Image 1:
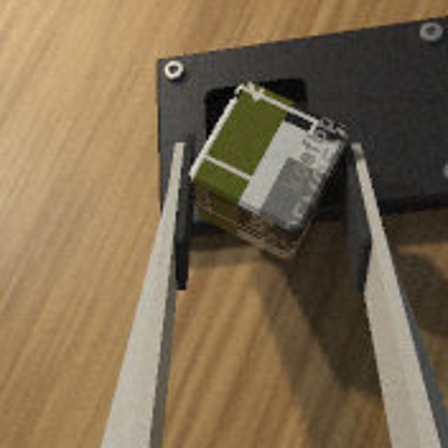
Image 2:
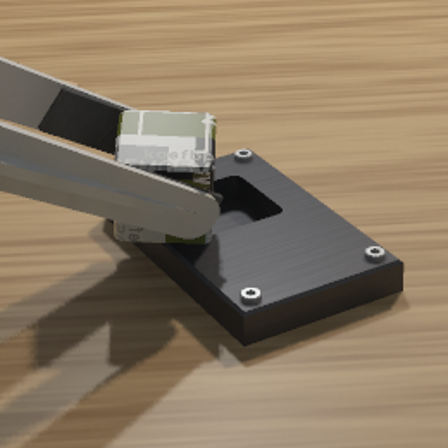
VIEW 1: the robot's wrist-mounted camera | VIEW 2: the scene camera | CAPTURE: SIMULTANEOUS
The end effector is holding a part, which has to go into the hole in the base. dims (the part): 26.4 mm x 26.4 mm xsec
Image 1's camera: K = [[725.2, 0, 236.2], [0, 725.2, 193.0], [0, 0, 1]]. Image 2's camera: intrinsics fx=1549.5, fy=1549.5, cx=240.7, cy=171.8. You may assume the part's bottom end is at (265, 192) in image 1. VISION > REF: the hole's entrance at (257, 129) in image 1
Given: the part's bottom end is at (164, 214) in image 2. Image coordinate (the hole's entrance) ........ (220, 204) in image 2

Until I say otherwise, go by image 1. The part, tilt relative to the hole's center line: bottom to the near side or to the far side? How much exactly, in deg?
Far side, 4°
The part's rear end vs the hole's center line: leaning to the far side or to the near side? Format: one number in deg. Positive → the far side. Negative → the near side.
-4
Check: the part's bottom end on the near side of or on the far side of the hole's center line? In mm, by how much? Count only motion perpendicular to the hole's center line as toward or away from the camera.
Near side, 18 mm
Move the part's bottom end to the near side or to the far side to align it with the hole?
Far side
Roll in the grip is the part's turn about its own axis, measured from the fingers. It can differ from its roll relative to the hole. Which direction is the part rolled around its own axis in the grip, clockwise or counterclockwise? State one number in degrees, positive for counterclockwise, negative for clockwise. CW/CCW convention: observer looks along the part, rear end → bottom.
-27
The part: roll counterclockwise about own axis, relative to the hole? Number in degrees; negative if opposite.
-31
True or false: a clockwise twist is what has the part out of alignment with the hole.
True
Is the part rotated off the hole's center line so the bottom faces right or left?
Left
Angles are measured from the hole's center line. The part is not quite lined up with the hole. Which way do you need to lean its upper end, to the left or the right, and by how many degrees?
To the left, 9°
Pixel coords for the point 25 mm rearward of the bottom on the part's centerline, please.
(269, 154)
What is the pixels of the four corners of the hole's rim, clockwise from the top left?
(203, 90), (305, 75), (315, 171), (208, 185)
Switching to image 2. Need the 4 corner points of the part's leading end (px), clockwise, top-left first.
(123, 185), (209, 189), (207, 244), (117, 241)
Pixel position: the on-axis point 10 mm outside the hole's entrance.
(219, 173)
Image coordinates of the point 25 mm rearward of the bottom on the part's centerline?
(166, 141)
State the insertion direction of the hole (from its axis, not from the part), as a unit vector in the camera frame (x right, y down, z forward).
[0.02, 0.88, 0.47]
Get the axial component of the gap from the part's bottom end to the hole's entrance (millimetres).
3 mm
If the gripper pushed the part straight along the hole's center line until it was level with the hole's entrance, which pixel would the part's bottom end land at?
(165, 223)
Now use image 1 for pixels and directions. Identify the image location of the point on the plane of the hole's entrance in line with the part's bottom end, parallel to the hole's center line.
(266, 196)
